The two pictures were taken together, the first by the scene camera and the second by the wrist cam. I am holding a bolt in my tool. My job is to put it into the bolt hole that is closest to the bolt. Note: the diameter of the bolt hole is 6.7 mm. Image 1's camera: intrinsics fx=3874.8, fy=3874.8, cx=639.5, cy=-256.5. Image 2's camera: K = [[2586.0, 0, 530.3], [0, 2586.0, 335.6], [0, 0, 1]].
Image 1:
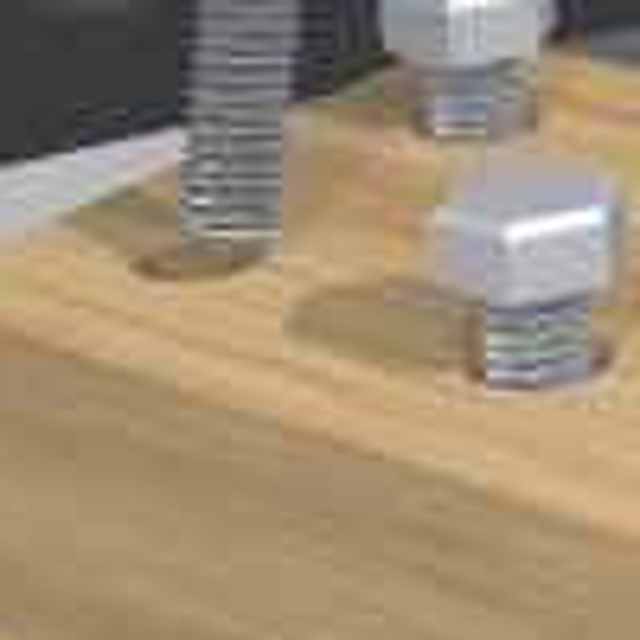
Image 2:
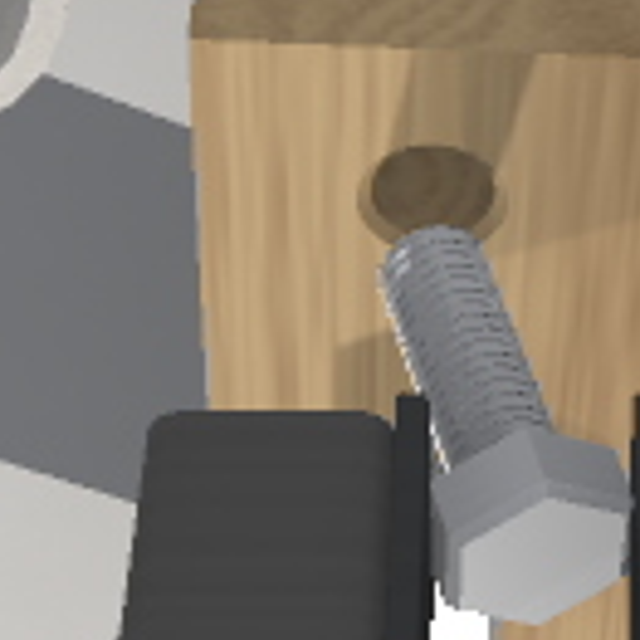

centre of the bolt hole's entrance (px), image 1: [194, 253]
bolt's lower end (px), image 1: [226, 230]
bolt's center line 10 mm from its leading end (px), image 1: [244, 50]
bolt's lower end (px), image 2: [428, 264]
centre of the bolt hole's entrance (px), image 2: [432, 201]
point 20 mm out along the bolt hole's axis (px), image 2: [421, 484]
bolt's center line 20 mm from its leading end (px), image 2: [532, 537]
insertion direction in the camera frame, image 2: [0.00, -0.72, 0.69]
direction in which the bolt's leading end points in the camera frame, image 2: [-0.28, -0.68, 0.68]
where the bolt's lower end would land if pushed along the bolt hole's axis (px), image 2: [429, 238]
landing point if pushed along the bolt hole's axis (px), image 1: [229, 264]
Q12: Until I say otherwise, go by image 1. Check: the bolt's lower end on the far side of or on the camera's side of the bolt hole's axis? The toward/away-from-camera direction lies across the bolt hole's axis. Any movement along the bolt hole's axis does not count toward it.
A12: camera's side
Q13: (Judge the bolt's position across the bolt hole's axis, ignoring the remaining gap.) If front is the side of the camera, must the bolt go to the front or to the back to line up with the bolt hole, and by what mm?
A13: To the back, 2 mm.
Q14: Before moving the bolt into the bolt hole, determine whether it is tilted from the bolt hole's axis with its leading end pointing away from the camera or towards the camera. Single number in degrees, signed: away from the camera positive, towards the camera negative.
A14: -12
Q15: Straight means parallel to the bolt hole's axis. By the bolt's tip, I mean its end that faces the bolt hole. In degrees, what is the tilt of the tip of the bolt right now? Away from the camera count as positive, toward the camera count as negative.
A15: -12°
